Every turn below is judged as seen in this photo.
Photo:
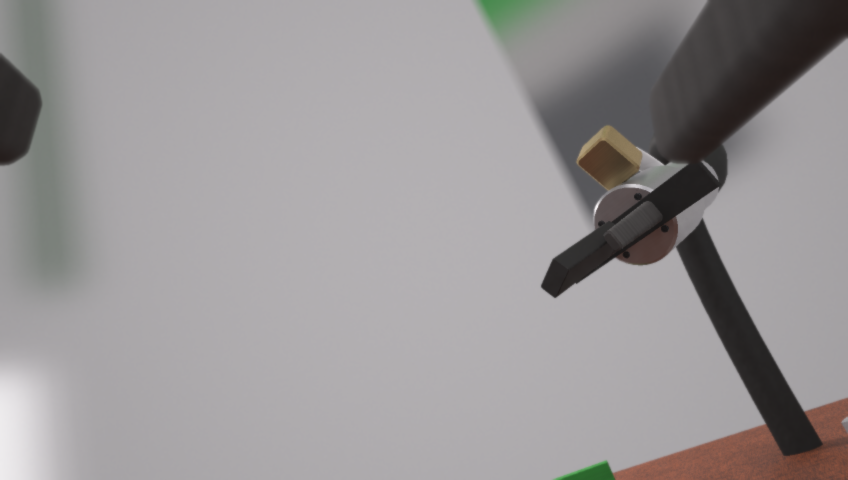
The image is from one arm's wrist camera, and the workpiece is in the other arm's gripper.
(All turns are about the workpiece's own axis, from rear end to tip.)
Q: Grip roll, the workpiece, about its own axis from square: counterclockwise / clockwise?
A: Counterclockwise
